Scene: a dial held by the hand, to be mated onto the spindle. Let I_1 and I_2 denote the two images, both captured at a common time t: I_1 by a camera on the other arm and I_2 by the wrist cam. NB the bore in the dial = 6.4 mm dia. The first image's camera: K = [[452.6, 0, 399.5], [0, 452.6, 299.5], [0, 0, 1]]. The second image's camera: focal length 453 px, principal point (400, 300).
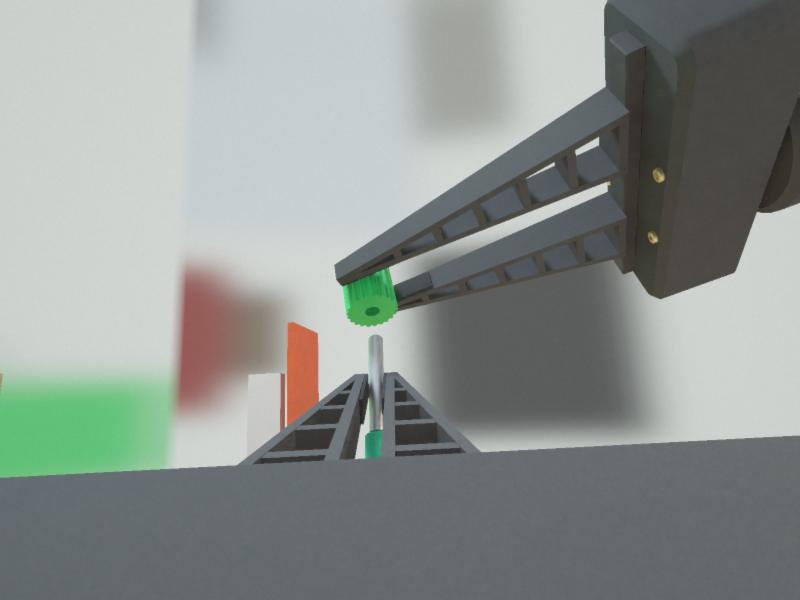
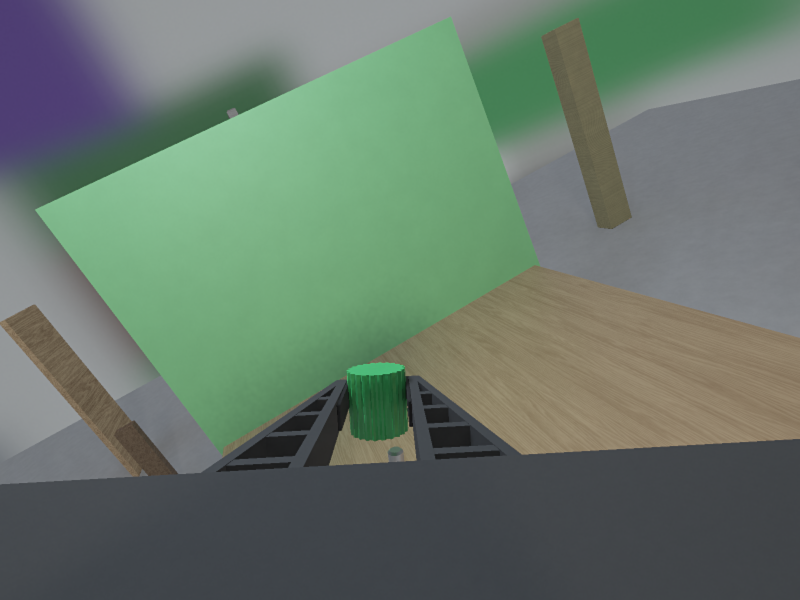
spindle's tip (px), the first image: (375, 336)
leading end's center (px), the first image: (372, 311)
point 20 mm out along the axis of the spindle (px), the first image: (374, 297)
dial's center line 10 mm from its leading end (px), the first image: (369, 293)
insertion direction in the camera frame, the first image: [0.05, 0.85, -0.53]
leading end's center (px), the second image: (379, 430)
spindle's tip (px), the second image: (395, 449)
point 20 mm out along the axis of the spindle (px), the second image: (389, 402)
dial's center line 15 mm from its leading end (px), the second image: (377, 391)
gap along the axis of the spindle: 9.6 mm
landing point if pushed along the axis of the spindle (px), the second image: (382, 452)
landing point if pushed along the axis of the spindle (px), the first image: (372, 331)

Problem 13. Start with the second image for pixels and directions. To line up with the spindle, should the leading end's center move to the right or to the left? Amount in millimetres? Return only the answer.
5.1 mm right

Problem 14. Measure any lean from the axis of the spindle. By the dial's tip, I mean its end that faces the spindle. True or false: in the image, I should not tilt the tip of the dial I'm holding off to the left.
True

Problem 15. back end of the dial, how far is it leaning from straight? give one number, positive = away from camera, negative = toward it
+9°

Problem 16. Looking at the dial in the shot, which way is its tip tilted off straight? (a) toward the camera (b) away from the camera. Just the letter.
a

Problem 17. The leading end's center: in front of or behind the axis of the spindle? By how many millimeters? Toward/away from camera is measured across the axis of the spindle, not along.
0.6 mm in front

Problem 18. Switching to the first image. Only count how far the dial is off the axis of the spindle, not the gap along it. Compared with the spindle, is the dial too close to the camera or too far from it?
Too close
